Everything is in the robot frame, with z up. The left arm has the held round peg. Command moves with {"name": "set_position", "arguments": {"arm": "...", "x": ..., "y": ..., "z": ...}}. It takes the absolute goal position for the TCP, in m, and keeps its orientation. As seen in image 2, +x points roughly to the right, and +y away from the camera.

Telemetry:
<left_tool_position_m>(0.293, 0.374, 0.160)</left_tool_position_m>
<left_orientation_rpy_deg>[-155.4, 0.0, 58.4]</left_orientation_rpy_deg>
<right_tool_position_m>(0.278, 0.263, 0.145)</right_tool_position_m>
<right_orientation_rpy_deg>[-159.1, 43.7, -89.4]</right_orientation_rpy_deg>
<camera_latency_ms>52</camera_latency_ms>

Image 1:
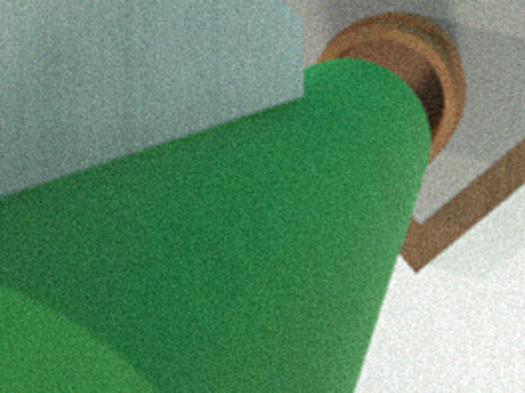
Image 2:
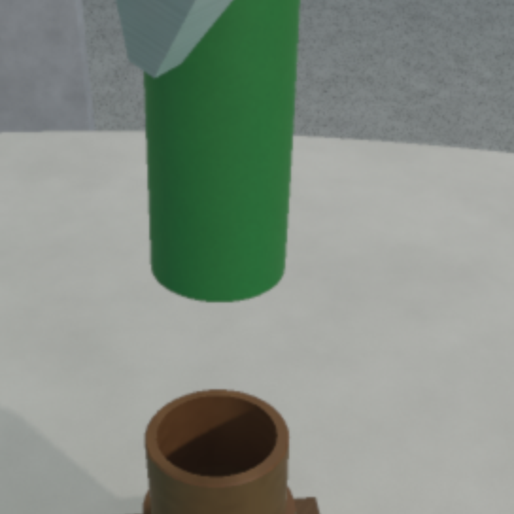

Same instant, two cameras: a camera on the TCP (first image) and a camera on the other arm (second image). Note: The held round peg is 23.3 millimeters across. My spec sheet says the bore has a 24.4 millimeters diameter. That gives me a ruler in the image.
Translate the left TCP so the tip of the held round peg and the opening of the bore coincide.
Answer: {"name": "set_position", "arguments": {"arm": "left", "x": 0.292, "y": 0.375, "z": 0.119}}
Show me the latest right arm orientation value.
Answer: [-159.1, 43.7, -89.4]
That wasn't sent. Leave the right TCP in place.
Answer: {"name": "set_position", "arguments": {"arm": "right", "x": 0.278, "y": 0.263, "z": 0.145}}
